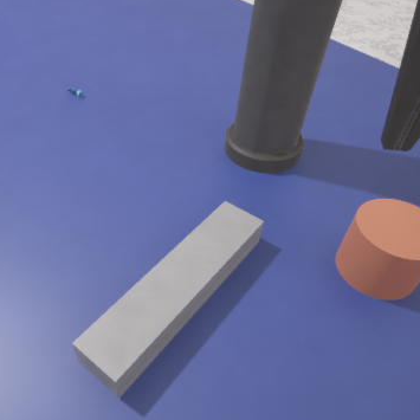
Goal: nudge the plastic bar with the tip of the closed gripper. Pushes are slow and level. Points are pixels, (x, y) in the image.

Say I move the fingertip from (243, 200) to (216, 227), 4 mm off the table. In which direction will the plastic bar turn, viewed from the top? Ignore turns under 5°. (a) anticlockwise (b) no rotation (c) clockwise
b
